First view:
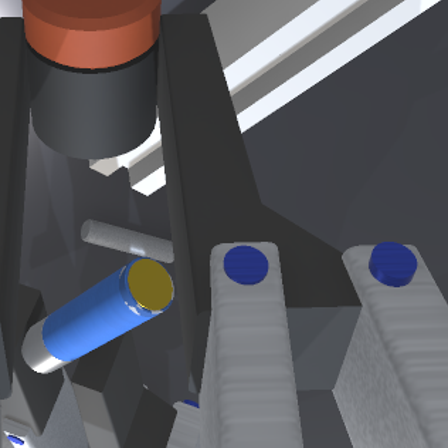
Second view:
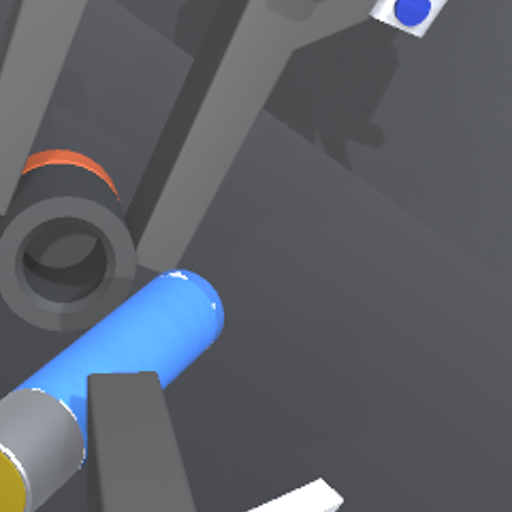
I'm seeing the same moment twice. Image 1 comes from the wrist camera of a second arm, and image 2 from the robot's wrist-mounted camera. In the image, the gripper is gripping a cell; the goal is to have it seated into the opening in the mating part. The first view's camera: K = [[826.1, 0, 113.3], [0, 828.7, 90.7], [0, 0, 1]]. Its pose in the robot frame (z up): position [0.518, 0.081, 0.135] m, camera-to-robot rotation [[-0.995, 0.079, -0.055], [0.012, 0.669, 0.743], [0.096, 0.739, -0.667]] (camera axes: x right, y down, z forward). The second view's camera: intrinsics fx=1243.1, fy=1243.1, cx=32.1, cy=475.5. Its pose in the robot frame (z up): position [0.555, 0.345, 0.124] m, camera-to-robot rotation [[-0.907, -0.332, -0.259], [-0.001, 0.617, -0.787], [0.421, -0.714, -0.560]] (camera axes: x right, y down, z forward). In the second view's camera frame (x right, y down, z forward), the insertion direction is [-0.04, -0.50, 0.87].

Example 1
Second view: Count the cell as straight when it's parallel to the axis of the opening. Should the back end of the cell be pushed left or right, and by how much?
Right, 34°
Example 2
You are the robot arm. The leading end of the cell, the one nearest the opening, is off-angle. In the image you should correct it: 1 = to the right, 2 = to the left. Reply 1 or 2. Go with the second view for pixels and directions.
2
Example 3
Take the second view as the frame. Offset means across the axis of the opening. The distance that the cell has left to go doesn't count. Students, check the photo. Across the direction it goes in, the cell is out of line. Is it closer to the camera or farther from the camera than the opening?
Closer
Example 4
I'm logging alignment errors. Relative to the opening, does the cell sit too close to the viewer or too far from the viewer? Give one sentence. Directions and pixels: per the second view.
It sits too close to the viewer.
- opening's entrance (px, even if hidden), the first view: (94, 115)
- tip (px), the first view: (150, 284)
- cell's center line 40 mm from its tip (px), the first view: (50, 343)
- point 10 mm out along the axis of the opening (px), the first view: (95, 159)
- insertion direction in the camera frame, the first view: [0.00, -0.77, -0.64]
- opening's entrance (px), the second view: (65, 265)
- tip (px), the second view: (185, 309)
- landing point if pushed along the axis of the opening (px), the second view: (153, 225)
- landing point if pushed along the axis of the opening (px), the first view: (156, 157)
